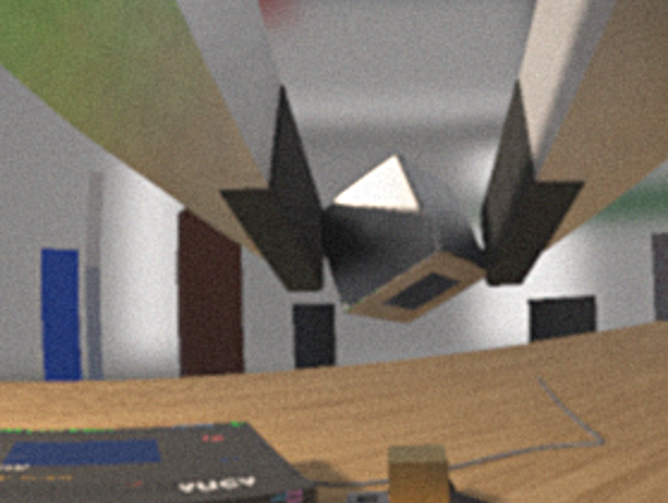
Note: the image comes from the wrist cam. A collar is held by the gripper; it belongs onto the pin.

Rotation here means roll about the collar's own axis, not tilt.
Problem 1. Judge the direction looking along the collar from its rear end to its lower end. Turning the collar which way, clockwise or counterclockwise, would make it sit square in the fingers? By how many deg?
counterclockwise, 33.6 degrees
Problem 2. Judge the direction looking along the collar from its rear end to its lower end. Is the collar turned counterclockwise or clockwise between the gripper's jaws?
clockwise
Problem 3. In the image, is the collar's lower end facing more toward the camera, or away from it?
toward
